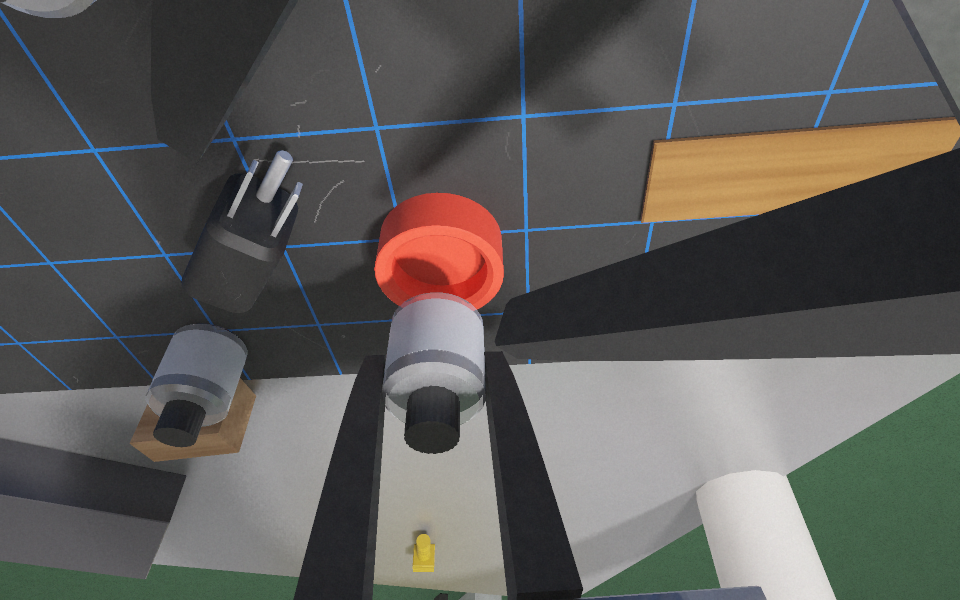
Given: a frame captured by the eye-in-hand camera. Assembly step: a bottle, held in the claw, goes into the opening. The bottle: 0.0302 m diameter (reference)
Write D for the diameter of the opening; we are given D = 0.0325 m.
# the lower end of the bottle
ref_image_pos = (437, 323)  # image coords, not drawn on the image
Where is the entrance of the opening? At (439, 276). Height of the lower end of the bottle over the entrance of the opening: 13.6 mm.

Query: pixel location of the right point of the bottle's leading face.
(476, 324)
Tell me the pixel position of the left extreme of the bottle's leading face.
(398, 321)
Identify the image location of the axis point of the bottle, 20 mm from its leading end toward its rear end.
(435, 368)
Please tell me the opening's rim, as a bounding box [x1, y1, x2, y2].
[390, 239, 487, 307]
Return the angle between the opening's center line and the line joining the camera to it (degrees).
45
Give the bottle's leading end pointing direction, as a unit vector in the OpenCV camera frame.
[-0.02, -0.66, 0.75]
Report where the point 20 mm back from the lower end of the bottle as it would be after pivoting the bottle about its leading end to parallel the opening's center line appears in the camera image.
(435, 372)
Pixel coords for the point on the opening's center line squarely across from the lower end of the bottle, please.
(437, 306)
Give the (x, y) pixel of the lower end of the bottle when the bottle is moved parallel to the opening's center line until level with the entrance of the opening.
(439, 293)
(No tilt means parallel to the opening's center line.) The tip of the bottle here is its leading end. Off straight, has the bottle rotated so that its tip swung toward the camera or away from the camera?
Away from the camera
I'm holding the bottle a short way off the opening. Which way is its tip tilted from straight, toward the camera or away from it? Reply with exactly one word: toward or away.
away
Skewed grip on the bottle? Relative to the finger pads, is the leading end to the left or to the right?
right
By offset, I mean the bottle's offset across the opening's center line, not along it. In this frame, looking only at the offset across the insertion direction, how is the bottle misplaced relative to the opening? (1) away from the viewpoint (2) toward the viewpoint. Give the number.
1
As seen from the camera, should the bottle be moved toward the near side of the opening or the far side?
near
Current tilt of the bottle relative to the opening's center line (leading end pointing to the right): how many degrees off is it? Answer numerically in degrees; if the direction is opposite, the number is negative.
0
